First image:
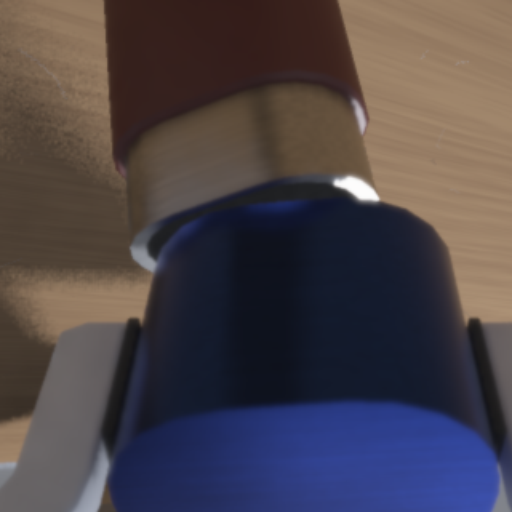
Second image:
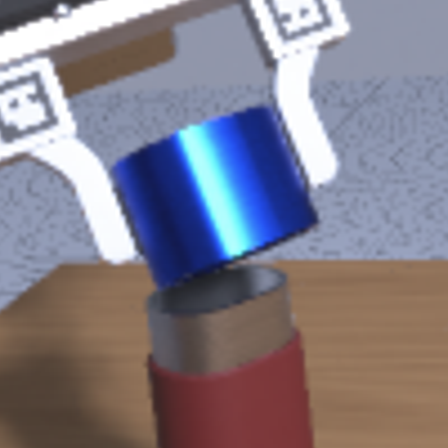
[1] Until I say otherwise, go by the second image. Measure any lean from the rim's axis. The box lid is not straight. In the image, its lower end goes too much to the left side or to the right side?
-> right
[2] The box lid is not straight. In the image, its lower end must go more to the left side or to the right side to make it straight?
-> left
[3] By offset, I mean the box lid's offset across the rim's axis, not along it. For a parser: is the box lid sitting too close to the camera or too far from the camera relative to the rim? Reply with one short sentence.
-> It is too close to the camera.
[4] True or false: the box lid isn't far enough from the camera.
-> True
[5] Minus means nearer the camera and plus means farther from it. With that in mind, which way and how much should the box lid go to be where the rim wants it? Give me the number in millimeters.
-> +2.1 mm
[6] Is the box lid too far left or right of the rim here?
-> right
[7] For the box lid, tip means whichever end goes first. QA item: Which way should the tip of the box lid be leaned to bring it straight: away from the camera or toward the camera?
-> The tip should be leaned 21° away from the camera.
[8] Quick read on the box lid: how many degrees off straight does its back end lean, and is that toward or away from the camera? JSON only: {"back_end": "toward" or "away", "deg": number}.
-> {"back_end": "away", "deg": 21}
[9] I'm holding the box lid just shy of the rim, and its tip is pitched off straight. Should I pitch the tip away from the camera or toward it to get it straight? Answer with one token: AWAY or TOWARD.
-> AWAY
